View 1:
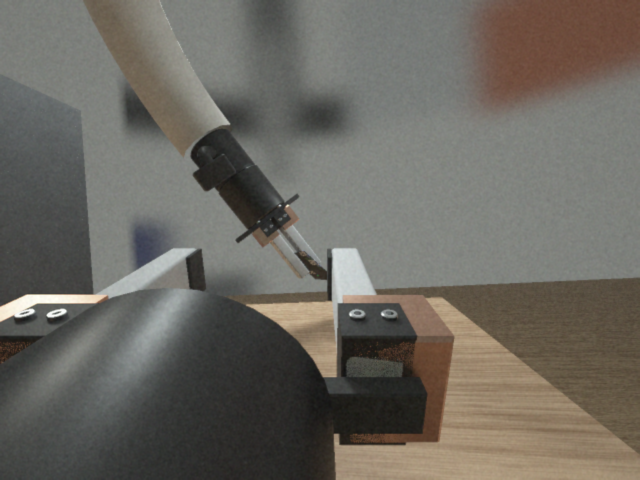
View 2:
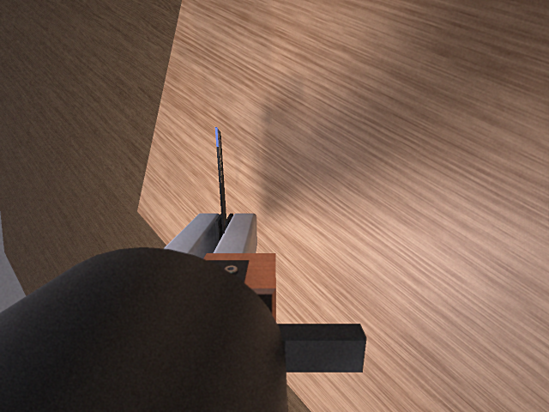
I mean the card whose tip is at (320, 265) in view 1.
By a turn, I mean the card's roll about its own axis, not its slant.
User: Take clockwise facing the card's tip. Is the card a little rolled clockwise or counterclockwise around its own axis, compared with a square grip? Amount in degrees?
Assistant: 10 deg counterclockwise
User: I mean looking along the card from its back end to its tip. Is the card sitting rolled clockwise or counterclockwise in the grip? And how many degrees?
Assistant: 10 deg clockwise
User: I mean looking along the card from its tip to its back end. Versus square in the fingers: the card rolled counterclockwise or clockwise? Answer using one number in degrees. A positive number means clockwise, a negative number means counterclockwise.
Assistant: -10
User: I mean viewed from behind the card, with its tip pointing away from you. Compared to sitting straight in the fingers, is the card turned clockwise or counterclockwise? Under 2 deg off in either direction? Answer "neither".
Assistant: Clockwise
